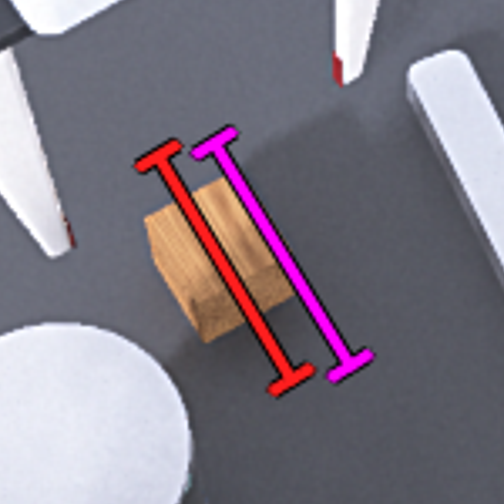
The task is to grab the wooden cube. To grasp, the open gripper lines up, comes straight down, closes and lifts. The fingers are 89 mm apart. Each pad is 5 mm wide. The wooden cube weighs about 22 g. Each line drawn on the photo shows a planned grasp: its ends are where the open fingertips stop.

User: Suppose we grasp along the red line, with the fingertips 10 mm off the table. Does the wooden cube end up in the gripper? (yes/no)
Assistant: yes
